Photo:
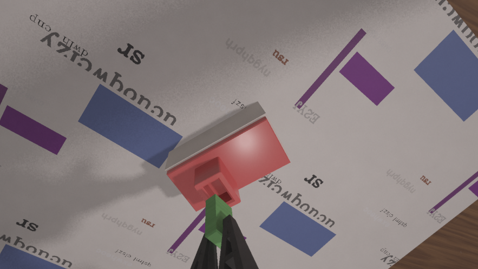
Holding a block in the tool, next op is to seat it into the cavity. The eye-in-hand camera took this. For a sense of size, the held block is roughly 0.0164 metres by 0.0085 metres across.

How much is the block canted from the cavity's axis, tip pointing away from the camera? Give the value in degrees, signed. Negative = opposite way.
-3.0

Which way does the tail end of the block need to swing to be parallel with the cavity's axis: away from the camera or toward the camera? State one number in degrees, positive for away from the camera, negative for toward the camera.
-3.0

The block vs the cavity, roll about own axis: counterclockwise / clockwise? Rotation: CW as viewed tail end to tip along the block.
counterclockwise

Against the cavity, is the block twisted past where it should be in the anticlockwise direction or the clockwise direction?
anticlockwise
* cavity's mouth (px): (217, 194)
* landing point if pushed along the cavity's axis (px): (217, 194)
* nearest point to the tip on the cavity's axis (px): (218, 203)

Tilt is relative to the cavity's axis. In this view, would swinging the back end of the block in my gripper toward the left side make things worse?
Yes

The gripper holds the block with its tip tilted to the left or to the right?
The tip is tilted to the right.
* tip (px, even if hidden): (218, 203)
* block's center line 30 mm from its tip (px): (220, 239)
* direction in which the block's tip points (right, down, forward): [-0.03, -0.46, 0.89]
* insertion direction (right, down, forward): [-0.06, -0.41, 0.91]
